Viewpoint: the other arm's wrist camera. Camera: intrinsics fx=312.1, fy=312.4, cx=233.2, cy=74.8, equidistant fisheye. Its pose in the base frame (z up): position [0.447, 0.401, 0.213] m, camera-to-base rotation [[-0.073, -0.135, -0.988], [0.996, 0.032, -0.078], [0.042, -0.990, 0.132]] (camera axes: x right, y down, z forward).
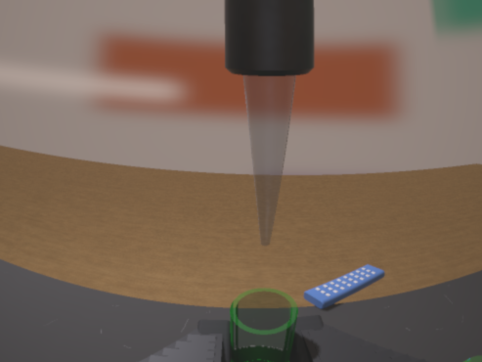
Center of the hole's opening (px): (264, 309)
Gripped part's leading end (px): (265, 243)
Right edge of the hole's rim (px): (292, 309)
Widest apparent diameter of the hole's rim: 57 px
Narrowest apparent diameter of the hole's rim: 39 px
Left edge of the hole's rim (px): (235, 308)
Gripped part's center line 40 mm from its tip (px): (269, 49)
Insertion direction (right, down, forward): [0.01, 1.00, 0.10]
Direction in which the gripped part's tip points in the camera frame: [0.01, 1.00, 0.10]
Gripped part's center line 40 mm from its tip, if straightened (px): (268, 49)
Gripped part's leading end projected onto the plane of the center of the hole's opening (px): (262, 304)
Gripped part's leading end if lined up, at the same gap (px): (267, 248)
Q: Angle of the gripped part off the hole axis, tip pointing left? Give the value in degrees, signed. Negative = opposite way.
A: 0
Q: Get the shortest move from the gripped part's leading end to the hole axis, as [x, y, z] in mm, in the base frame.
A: [1.7, 0.5, -0.4]
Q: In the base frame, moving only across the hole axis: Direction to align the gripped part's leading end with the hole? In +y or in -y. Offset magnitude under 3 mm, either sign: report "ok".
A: ok
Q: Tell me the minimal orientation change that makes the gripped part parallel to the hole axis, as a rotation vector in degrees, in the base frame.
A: [0, 0, 0]
